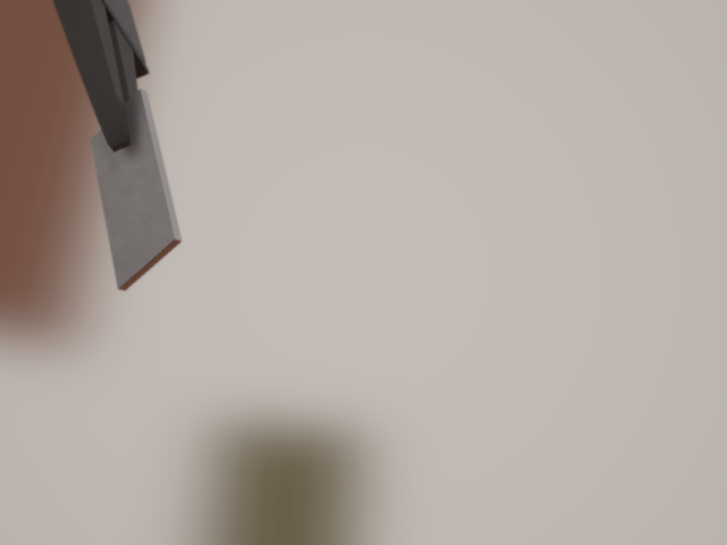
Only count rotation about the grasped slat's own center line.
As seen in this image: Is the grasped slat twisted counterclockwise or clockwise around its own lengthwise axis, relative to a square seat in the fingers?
Counterclockwise
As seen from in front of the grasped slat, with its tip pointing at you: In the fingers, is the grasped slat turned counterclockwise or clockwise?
Counterclockwise
